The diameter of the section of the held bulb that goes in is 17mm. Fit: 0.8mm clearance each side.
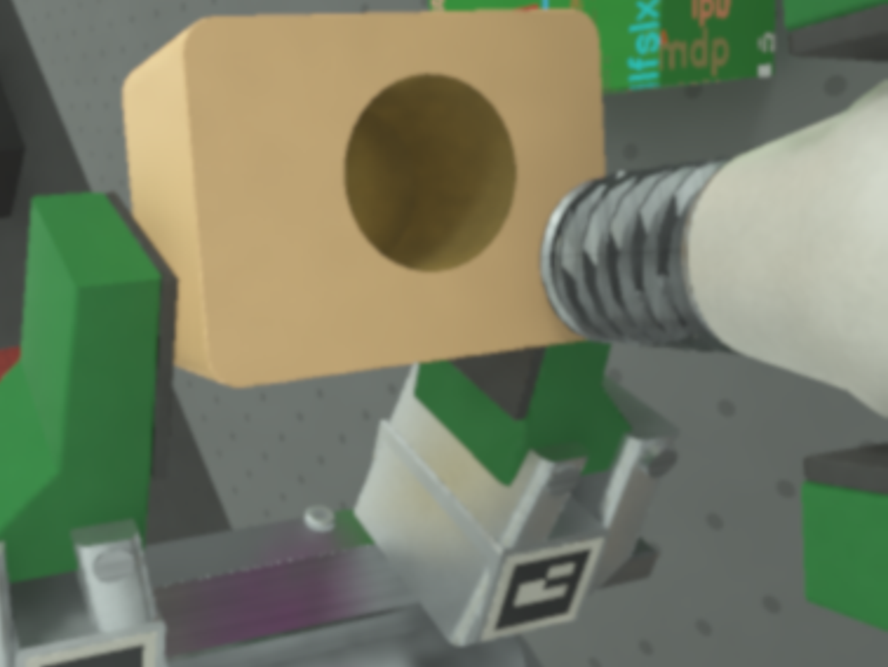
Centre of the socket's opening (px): (432, 173)
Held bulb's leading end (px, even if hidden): (602, 259)
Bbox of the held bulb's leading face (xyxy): [539, 182, 662, 336]
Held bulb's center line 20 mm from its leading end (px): (806, 252)
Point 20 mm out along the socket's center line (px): (595, 147)
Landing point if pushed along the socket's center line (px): (599, 259)
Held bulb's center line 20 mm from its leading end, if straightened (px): (800, 259)
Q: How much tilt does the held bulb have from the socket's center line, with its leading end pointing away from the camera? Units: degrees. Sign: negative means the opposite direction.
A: -2
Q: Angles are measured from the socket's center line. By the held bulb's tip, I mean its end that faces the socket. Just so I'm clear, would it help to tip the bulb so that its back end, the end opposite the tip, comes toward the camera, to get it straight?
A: Yes
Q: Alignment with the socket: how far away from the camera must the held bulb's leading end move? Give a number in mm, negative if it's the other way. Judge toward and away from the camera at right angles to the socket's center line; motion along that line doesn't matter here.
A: -18.7
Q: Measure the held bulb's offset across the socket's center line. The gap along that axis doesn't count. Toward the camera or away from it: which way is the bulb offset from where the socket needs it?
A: Away
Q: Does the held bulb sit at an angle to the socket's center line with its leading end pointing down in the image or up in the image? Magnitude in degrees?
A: Down, 1°
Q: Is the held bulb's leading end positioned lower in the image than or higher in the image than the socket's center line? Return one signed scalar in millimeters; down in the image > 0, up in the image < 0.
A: +9.4
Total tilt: 2°
